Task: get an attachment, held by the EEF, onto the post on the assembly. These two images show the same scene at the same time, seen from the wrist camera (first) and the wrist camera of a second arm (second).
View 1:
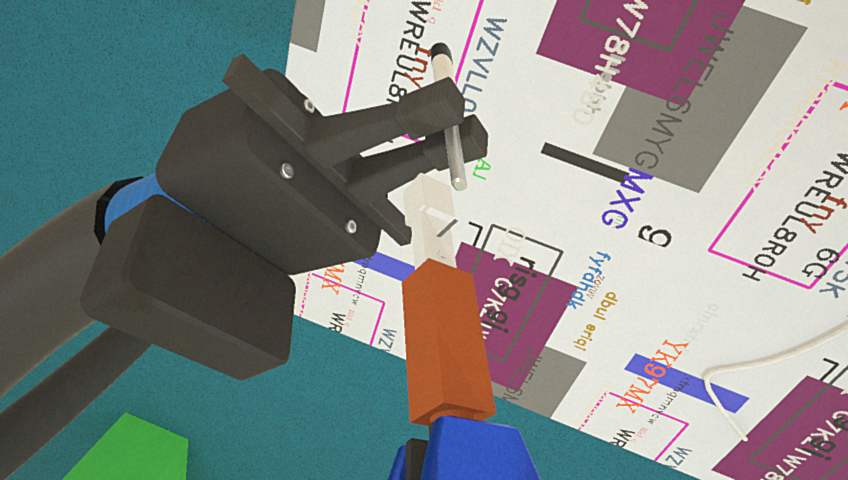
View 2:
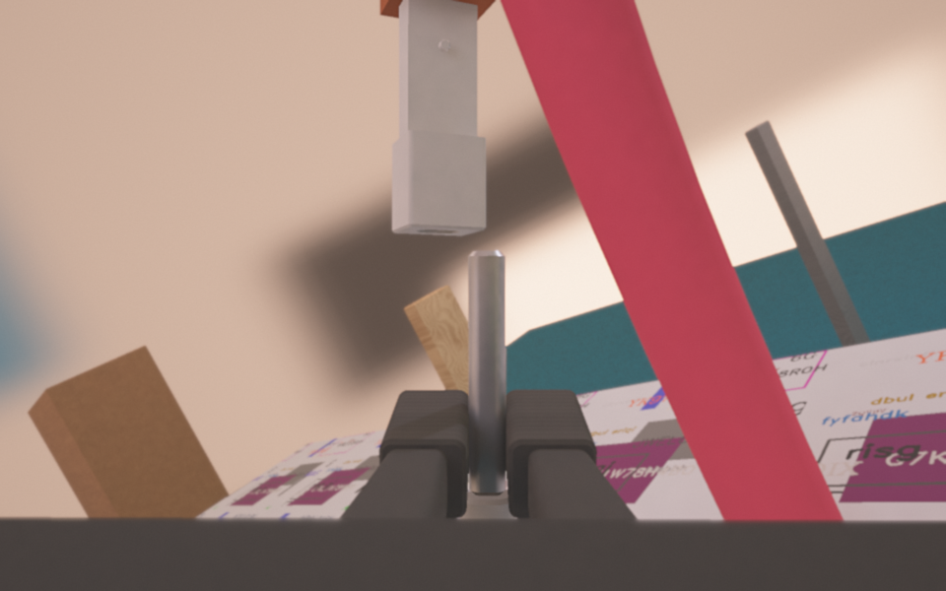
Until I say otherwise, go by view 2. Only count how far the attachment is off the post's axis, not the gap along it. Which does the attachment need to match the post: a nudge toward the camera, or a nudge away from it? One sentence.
It needs a nudge away from the camera.
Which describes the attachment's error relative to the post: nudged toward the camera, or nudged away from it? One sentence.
It's nudged toward the camera.
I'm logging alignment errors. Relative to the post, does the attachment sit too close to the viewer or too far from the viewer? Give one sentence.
It sits too close to the viewer.
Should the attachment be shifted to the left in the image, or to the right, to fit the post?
It should be shifted to the right.
